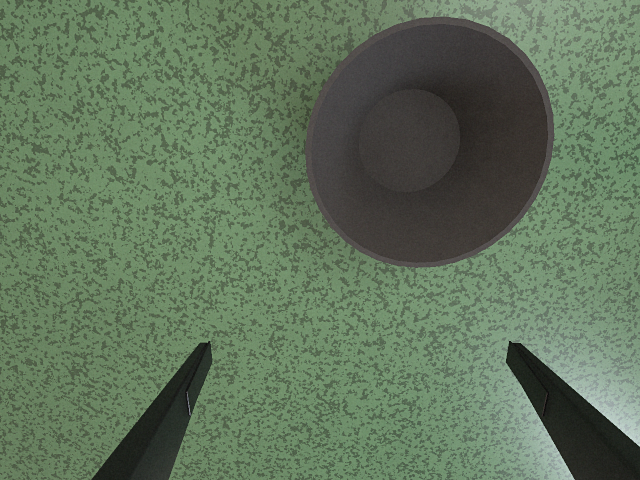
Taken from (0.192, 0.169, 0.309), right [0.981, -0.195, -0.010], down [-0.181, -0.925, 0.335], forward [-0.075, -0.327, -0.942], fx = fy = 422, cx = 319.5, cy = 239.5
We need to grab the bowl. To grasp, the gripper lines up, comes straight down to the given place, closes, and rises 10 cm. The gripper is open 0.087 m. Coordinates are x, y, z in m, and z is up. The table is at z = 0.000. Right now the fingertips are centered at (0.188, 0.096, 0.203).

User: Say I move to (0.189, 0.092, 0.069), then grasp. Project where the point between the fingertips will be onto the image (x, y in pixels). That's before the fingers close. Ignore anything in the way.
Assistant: (343, 225)

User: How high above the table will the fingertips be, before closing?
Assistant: 0.069 m

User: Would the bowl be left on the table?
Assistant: Yes

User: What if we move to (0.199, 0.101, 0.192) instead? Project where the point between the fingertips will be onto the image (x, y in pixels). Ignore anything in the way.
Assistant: (387, 314)

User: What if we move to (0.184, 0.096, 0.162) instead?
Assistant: (338, 291)
